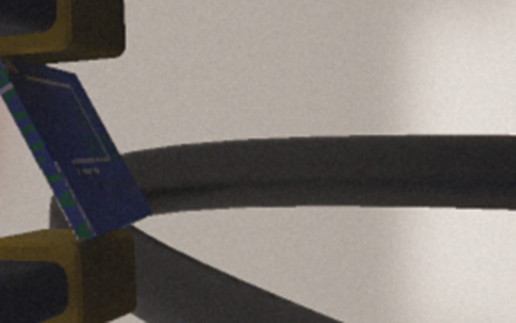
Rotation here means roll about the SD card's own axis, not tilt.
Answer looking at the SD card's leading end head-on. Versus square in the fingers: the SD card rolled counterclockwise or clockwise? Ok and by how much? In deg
Clockwise, 27 degrees
